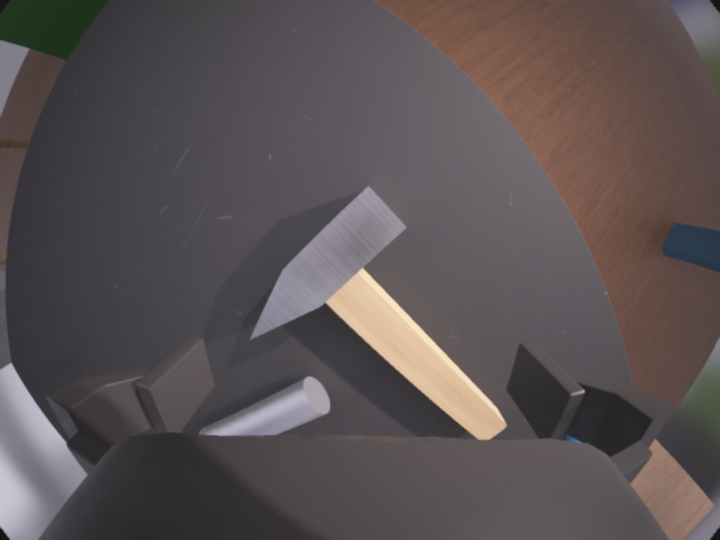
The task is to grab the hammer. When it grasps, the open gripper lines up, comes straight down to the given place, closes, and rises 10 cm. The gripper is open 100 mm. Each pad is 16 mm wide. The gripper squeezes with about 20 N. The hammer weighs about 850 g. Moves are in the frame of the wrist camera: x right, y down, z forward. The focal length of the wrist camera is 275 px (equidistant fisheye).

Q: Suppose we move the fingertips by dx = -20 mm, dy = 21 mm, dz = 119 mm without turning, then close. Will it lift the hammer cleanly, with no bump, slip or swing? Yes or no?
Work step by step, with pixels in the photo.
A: Open fingertips: (268, 337) and (401, 341)
Their height above the table: 8 mm
Way in: a finger hits the hammer at (406, 340).
Answer: No
